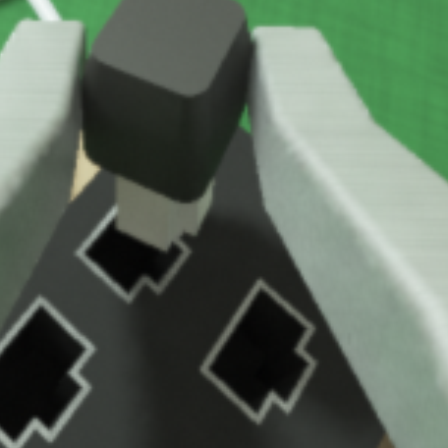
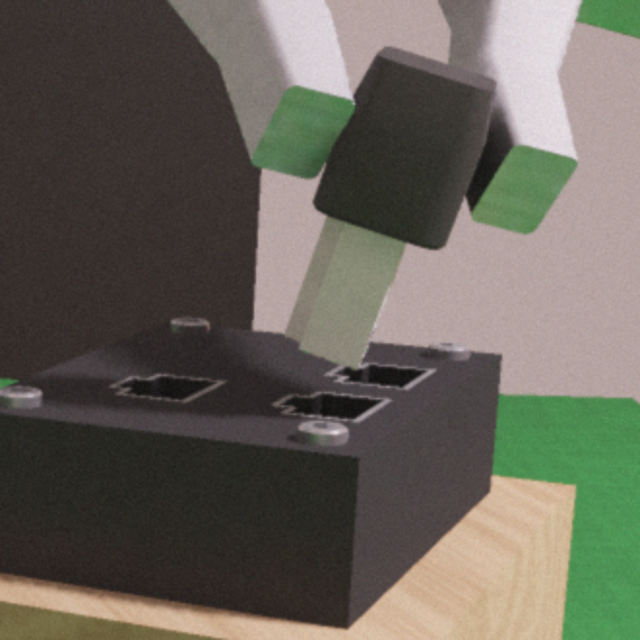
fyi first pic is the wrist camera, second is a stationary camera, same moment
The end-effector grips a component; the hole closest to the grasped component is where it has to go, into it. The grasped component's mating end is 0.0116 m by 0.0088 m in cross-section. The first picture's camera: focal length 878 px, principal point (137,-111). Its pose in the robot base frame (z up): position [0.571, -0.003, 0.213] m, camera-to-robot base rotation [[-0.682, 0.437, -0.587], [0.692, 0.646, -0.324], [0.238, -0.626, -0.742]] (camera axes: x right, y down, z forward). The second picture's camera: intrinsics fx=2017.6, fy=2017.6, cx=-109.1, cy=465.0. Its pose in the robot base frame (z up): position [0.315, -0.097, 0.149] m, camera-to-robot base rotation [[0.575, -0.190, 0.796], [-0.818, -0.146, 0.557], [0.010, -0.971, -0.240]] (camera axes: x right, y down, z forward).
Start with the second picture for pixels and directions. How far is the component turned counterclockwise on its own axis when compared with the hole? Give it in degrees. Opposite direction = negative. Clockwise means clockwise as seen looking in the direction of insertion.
10
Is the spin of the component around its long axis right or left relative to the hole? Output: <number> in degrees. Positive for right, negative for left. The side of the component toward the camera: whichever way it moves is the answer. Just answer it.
10
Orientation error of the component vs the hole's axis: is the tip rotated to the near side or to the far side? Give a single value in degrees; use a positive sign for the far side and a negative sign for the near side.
4
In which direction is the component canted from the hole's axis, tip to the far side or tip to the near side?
far side
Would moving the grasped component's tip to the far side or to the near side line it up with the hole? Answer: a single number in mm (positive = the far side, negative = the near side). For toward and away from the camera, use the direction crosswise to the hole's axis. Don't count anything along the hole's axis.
2.6
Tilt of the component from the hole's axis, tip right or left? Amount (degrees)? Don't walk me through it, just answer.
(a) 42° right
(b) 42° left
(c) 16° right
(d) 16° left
d
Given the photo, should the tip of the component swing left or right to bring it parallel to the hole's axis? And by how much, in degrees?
16° right
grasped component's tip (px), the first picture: (162,201)
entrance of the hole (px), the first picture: (135,236)
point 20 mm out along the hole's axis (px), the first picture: (178,176)
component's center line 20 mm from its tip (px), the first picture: (166,102)
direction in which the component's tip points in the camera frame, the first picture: [-0.01, 0.77, 0.64]
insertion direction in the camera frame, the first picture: [-0.24, 0.63, 0.74]
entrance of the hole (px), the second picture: (337,406)
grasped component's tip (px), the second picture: (333,349)
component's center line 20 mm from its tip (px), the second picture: (397,176)
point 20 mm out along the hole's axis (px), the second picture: (348,227)
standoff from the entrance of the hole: 6.9 mm
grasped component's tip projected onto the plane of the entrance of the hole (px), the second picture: (329,411)
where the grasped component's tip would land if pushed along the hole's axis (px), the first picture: (148,220)
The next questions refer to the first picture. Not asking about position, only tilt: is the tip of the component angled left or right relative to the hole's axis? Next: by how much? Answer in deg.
13° right
